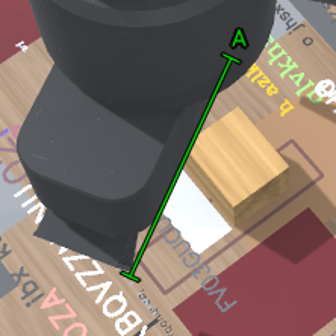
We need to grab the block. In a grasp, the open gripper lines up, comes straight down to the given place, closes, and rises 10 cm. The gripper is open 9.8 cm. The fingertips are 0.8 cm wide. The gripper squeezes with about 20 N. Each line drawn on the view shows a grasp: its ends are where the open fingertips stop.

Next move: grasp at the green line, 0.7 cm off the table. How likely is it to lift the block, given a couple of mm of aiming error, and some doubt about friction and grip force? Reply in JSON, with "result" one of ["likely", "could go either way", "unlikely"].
{"result": "unlikely"}
